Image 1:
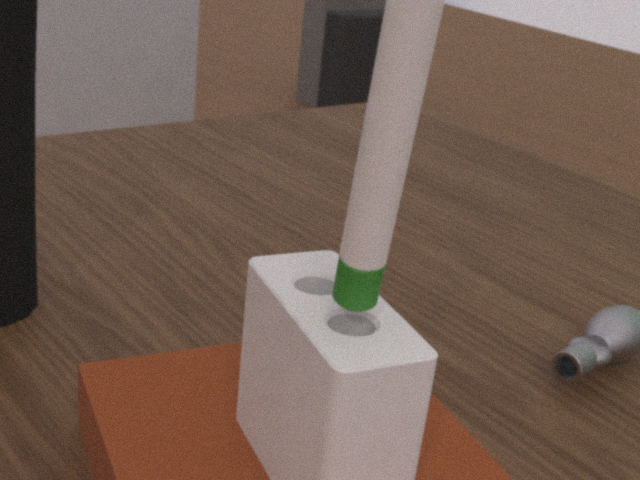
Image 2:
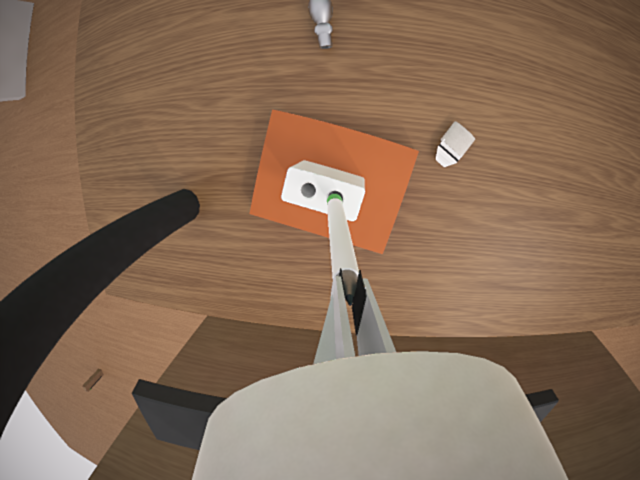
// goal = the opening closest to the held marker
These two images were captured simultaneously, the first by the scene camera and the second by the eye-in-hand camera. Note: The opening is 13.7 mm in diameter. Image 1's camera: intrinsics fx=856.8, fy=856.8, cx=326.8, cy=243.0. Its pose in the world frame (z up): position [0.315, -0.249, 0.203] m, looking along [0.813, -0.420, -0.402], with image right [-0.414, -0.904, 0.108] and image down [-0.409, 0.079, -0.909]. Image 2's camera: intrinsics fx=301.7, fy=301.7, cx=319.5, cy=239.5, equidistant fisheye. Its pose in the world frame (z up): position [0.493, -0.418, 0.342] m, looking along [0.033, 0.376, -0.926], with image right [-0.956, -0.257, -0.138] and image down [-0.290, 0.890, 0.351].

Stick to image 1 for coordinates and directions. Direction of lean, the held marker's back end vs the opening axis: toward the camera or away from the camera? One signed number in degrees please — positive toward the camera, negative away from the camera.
+8
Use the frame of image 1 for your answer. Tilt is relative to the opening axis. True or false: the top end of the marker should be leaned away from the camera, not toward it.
True
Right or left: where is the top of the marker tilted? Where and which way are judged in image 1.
right
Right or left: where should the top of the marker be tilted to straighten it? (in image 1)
left
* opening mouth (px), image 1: (352,321)
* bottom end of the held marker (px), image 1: (354,299)
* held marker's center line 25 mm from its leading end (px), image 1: (369,223)
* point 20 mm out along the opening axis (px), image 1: (361,257)
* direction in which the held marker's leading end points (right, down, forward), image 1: [-0.15, 0.83, 0.53]
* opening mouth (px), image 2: (335,198)
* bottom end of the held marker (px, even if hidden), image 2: (334,200)
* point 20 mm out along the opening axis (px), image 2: (332,204)
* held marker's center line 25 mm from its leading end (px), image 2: (335,210)
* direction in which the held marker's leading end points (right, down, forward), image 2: [0.00, -0.41, 0.91]
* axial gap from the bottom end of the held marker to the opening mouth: 7.1 mm
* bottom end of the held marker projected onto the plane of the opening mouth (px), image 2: (335,198)
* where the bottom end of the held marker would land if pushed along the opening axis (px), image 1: (351,322)
